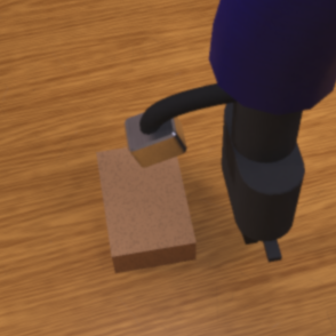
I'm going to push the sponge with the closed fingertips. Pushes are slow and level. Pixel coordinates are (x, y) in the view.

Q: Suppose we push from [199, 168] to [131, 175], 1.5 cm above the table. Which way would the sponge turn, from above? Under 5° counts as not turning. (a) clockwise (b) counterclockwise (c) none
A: b
